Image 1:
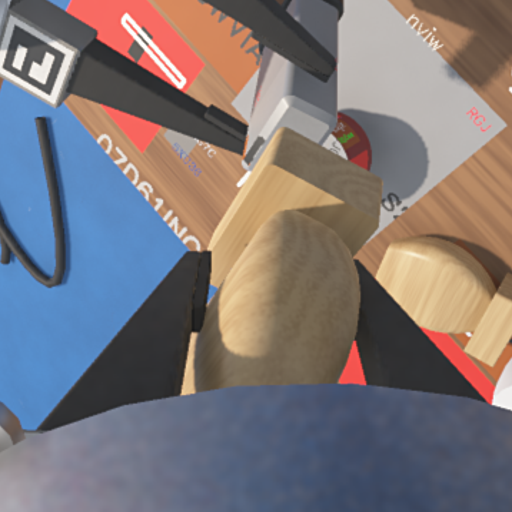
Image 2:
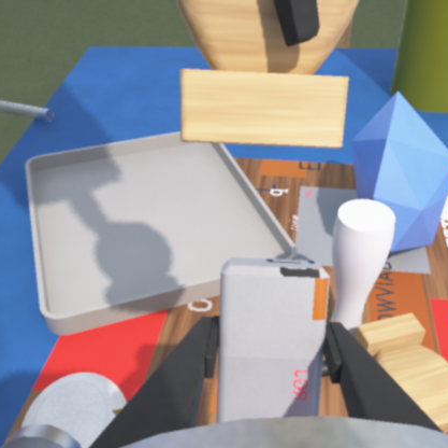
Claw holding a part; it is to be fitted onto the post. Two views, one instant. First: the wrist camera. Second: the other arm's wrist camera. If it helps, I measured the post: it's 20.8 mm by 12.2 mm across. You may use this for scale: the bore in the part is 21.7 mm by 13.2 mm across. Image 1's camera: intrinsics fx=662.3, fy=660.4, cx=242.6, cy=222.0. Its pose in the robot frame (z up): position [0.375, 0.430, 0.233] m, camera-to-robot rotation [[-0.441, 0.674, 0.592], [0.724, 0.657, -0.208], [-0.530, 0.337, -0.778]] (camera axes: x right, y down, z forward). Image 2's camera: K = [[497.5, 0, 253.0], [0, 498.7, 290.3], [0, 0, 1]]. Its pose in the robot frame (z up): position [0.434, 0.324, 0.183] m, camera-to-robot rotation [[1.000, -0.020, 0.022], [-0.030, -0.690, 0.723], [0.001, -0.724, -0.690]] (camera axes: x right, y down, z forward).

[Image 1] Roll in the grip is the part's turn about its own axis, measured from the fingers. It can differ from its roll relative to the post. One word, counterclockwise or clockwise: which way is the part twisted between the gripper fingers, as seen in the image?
clockwise

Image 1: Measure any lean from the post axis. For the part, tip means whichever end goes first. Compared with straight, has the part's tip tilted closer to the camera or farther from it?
Farther from the camera.

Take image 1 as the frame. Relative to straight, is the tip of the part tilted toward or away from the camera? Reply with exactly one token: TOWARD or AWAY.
AWAY

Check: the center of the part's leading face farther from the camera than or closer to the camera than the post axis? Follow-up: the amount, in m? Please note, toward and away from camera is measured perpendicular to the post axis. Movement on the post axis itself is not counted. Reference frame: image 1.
Closer, 0.0034 m

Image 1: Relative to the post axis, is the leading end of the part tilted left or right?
Right

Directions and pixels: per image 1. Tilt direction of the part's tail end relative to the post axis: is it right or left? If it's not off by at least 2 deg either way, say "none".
Left

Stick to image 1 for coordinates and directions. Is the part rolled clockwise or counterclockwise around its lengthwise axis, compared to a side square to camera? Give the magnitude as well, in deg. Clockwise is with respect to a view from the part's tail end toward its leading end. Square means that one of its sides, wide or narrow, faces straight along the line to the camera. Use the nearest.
Clockwise, 16 deg

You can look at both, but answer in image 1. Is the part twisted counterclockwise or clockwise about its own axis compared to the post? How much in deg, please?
Counterclockwise, 2 deg

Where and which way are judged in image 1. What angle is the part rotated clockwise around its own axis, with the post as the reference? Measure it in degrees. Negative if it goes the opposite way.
-2
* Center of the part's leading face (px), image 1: [293, 209]
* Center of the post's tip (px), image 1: [287, 148]
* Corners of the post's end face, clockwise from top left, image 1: [289, 105], [330, 126], [285, 186], [247, 168]
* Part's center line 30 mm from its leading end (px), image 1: [258, 339]
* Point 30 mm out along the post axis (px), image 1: [276, 251]
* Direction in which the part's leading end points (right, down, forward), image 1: [0.22, -0.61, 0.76]
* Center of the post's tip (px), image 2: [274, 262]
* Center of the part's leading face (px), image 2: [259, 141]
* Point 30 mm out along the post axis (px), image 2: [283, 101]
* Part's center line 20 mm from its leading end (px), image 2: [264, 22]
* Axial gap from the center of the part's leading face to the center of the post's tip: 0.0228 m
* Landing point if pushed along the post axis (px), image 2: [254, 261]
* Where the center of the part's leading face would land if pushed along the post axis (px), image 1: [299, 134]

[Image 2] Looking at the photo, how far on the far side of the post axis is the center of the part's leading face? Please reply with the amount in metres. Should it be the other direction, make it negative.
+0.0003
